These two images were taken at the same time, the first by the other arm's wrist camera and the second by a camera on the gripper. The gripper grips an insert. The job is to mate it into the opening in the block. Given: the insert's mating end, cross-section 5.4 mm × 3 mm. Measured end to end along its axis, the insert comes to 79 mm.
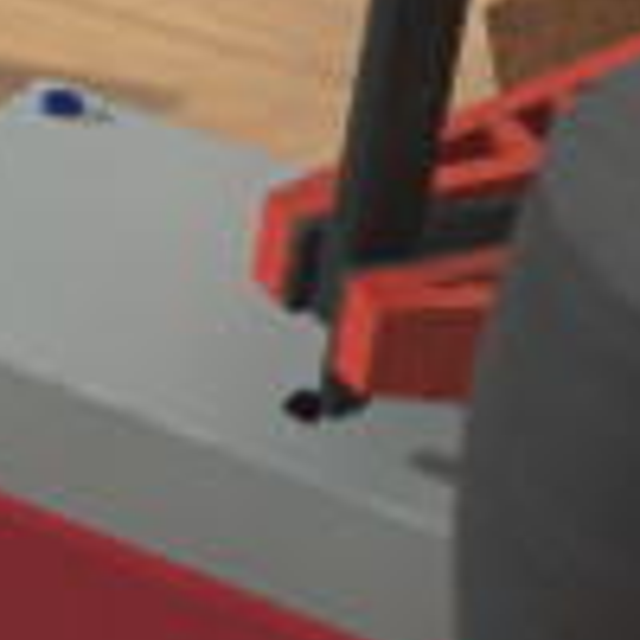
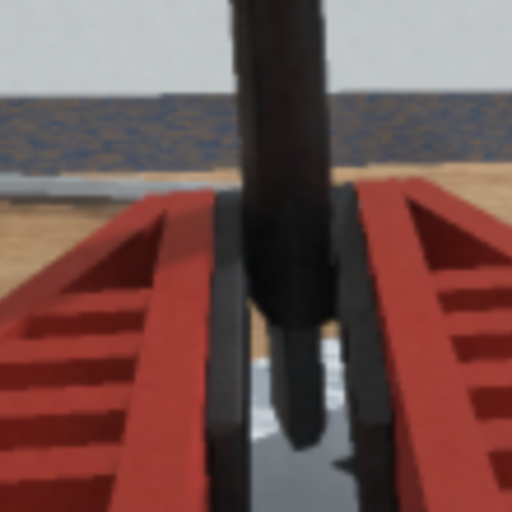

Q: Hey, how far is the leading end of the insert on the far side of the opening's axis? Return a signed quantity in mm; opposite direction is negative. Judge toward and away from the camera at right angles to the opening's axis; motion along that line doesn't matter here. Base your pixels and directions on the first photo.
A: -4
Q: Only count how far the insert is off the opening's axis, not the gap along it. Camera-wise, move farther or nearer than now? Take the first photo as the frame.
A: Farther
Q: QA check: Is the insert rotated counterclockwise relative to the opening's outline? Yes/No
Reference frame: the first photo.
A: No
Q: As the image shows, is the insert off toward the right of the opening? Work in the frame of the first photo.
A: Yes
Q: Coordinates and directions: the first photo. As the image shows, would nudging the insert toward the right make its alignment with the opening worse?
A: Yes
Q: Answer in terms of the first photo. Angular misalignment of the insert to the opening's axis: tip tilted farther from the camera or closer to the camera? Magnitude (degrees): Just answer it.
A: 0°
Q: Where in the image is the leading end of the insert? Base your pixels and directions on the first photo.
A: (340, 411)
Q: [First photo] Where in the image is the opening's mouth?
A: (308, 405)
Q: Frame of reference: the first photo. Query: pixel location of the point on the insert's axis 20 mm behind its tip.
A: (380, 209)
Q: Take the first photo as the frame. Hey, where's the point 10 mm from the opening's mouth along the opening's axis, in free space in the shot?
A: (326, 308)
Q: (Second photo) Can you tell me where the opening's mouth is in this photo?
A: (374, 469)
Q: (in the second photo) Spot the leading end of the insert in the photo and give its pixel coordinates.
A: (301, 439)
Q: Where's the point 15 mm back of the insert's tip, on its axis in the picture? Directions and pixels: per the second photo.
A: (289, 236)
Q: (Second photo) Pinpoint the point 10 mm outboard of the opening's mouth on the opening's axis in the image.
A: (368, 336)
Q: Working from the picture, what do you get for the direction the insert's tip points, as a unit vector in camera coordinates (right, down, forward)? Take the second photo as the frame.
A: [0.05, 0.96, 0.27]
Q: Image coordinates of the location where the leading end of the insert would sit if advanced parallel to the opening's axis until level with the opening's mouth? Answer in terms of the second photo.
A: (303, 473)
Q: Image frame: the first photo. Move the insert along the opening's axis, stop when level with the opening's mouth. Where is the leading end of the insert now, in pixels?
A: (335, 436)
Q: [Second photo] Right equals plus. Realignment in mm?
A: 5 mm
